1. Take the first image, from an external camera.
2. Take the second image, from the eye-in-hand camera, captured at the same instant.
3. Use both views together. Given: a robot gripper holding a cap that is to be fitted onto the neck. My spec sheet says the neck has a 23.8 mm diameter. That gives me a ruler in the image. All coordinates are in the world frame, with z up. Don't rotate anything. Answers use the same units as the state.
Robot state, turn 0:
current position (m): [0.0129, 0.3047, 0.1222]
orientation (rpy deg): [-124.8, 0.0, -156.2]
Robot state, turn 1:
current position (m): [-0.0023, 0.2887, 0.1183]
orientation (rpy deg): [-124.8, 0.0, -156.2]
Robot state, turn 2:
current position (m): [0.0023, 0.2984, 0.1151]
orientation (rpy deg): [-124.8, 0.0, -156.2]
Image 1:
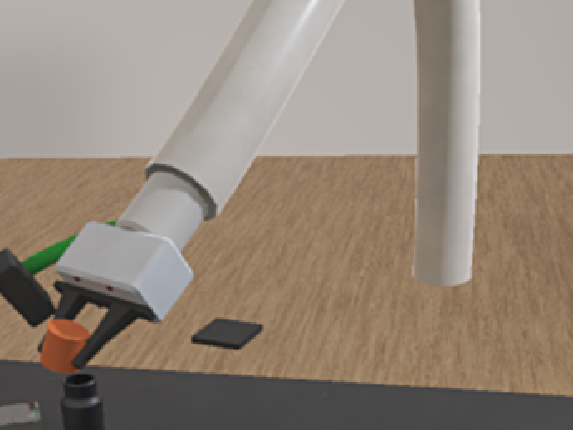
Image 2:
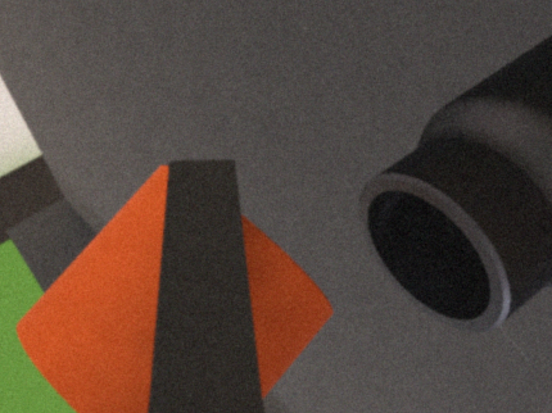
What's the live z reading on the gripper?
0.1151

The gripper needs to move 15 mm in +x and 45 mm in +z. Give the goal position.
[0.0173, 0.2984, 0.1601]

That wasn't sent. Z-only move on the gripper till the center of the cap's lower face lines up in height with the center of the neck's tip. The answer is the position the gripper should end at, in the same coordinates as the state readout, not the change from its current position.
[0.0023, 0.2984, 0.0978]

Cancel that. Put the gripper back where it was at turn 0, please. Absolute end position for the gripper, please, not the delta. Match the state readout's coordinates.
[0.0129, 0.3047, 0.1222]

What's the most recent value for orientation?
[-124.8, 0.0, -156.2]
